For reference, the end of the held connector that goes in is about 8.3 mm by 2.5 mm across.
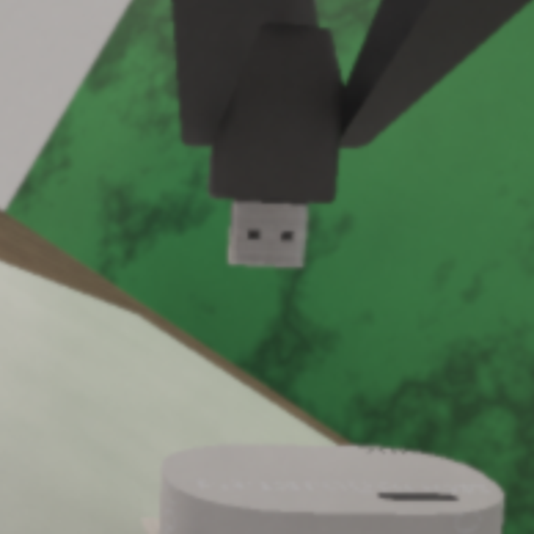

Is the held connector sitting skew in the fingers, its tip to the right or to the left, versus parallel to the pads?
left
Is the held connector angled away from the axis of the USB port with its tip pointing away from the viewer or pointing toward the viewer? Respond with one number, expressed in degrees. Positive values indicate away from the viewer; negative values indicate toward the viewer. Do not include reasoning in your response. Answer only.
-3
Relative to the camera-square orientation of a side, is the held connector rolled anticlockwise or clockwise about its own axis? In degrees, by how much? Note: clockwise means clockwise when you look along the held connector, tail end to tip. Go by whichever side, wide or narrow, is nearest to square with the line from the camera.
12° anticlockwise
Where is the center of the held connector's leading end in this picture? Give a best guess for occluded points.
[265, 265]
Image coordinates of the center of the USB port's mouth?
[418, 496]
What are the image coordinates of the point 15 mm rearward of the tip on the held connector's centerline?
[275, 126]
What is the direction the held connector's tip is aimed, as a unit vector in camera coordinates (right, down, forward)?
[-0.05, 0.99, 0.12]
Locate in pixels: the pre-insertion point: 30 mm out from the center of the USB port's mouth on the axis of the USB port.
[437, 224]
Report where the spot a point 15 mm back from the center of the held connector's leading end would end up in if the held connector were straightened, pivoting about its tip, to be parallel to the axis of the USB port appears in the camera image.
[272, 126]
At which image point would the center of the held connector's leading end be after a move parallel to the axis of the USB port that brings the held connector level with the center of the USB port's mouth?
[255, 486]
